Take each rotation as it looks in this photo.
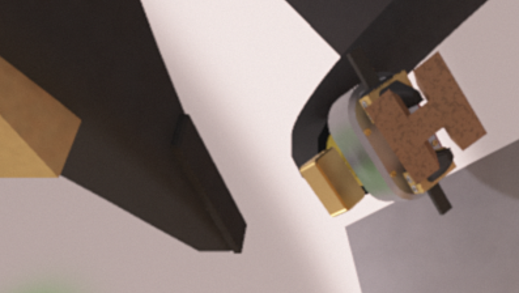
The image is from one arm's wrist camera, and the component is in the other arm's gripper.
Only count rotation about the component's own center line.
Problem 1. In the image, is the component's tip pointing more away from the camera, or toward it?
Toward
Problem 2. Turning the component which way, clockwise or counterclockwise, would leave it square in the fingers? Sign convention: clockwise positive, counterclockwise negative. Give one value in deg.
4
